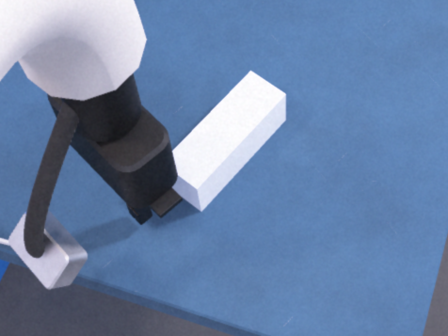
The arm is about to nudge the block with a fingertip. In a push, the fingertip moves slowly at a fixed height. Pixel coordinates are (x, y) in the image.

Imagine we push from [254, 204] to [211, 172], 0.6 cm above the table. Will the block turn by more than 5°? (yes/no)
yes
